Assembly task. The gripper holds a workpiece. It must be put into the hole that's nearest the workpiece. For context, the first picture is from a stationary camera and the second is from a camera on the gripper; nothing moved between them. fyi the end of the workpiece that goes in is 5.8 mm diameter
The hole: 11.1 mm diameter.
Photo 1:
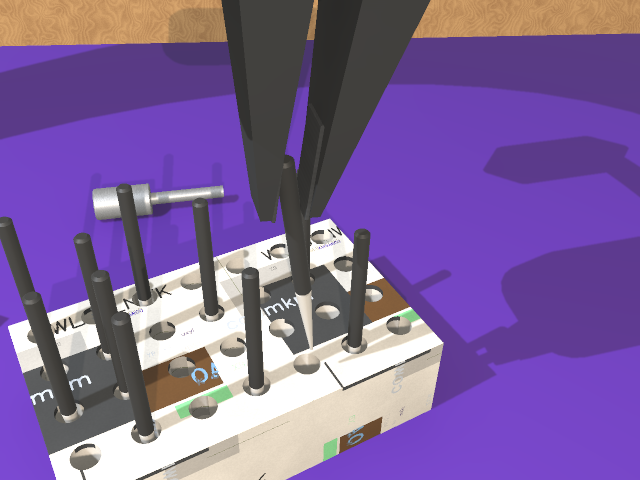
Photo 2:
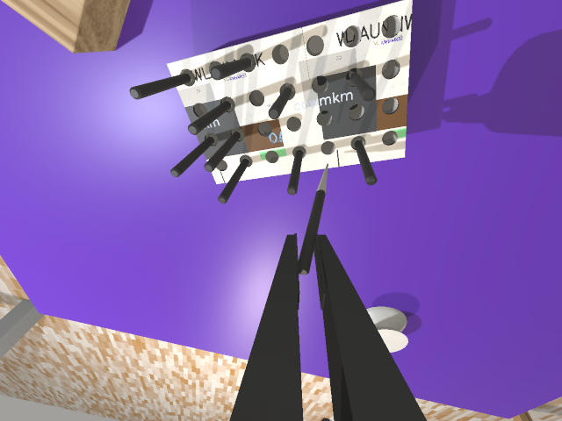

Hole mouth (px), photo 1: (306, 363)
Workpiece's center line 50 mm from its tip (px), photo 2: (317, 206)
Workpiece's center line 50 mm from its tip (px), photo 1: (299, 265)
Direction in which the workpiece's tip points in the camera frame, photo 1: [0.07, 0.67, 0.74]
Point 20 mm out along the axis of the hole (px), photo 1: (307, 330)

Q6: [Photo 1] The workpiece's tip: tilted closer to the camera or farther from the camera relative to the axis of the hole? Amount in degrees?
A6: Farther, 8°

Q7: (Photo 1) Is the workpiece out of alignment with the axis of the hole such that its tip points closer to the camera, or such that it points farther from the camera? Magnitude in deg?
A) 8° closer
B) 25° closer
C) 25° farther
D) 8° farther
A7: D
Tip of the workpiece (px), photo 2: (327, 164)
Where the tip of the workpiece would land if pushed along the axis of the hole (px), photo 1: (311, 375)

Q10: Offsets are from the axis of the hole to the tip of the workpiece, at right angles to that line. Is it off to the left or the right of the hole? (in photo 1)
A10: right

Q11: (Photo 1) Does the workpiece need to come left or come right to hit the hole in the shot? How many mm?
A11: Left, 2 mm

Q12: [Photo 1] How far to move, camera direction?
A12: 6 mm away from the camera.

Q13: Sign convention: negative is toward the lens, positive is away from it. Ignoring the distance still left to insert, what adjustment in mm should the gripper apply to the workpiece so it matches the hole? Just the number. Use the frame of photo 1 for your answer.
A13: 6
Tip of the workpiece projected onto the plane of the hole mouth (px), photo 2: (327, 155)
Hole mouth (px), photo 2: (328, 148)

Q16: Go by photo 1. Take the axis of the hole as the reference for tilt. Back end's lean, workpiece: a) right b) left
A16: b

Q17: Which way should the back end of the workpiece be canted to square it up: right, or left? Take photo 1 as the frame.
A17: It should be canted right.
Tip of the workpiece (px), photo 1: (311, 348)
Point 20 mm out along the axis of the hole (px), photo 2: (328, 158)
